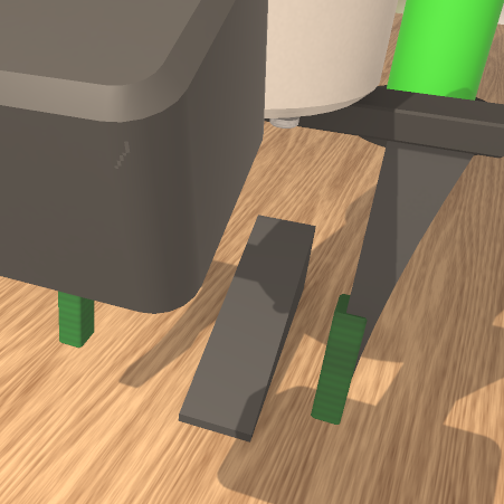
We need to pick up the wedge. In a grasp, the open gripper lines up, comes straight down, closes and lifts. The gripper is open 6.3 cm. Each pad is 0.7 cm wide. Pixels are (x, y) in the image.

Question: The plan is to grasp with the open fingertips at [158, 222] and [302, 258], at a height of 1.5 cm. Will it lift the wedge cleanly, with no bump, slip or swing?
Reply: No.
